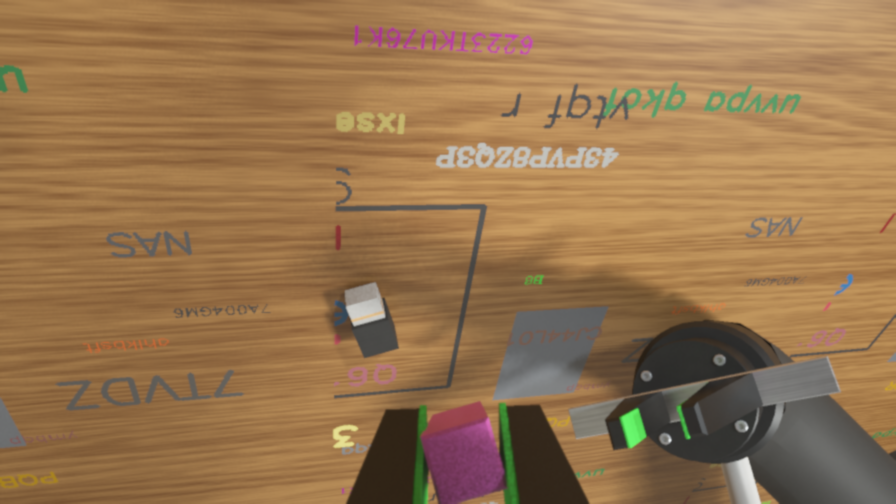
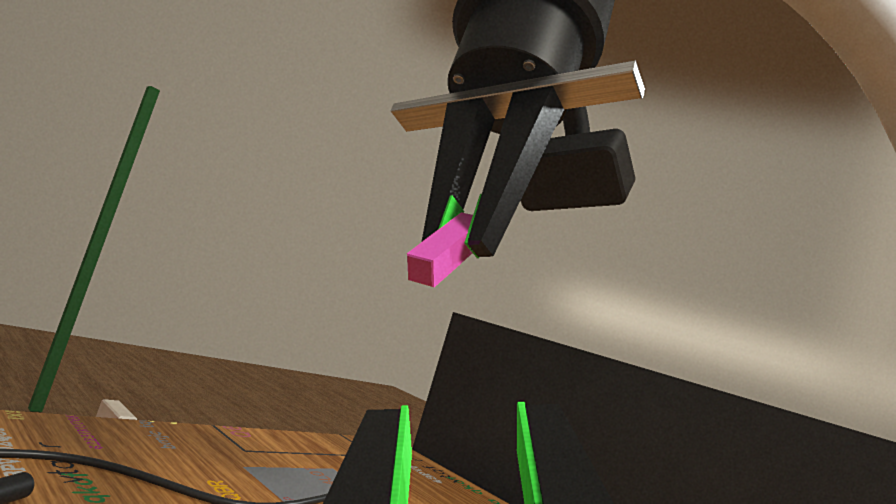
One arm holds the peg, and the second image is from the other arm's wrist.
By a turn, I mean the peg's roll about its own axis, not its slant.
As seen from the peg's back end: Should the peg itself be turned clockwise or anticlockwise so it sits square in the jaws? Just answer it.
clockwise

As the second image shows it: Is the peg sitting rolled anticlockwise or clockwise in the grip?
clockwise

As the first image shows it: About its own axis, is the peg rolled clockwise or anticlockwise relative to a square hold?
anticlockwise

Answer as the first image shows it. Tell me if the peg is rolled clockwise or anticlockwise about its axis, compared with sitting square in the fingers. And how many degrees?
anticlockwise, 14.0°
